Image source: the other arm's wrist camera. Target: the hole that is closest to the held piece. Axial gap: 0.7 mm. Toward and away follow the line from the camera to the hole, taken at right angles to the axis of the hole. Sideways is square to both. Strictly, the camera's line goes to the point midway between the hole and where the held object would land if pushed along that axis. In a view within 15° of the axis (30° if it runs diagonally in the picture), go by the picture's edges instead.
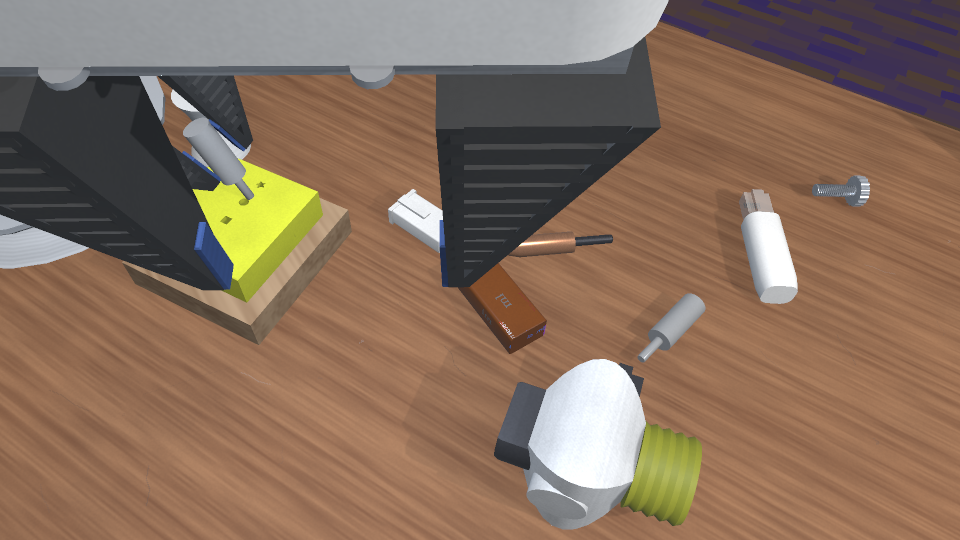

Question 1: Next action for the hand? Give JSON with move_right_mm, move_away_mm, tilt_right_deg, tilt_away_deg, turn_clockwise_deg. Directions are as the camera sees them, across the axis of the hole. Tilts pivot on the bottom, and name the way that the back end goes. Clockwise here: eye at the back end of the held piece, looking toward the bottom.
{"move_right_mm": -3.1, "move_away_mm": -1.1, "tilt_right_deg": 16, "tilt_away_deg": -9, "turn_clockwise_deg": 0}
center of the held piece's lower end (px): (250, 196)
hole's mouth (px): (243, 202)
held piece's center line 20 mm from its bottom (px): (222, 161)
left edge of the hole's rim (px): (238, 203)
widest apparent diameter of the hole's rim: 10 px
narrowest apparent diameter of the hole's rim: 7 px
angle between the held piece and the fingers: 21°
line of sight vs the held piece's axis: 56°
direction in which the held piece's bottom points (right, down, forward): [0.29, 0.60, 0.75]
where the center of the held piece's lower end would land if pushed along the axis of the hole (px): (250, 198)
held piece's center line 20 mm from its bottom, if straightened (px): (238, 160)
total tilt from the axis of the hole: 19°
